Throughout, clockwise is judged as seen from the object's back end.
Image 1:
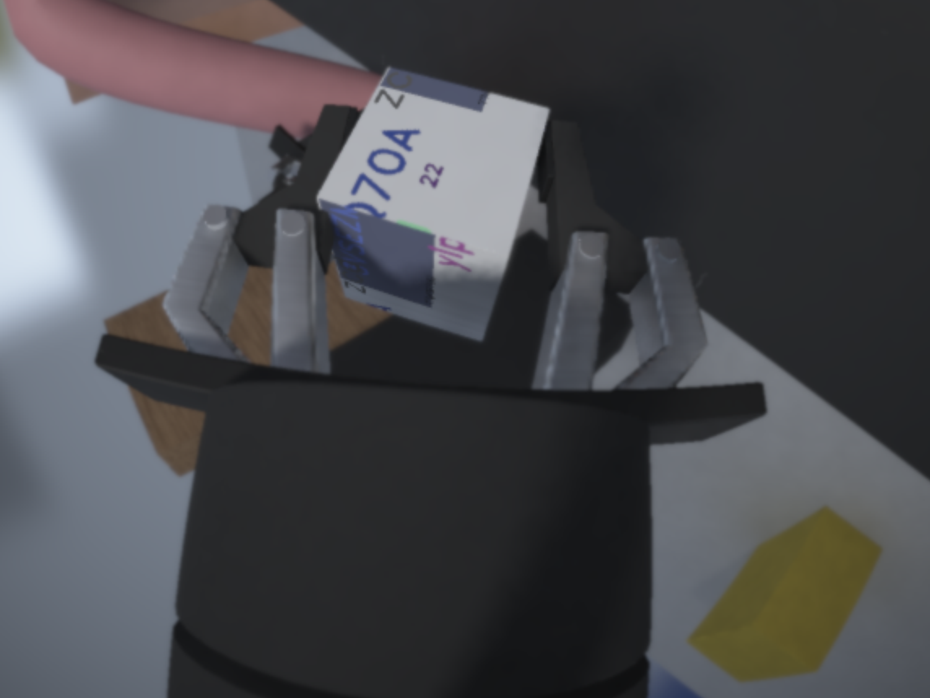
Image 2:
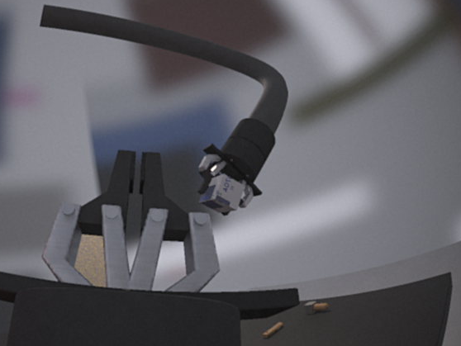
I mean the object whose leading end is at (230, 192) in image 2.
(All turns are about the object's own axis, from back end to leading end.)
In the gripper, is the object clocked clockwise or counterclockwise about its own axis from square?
clockwise
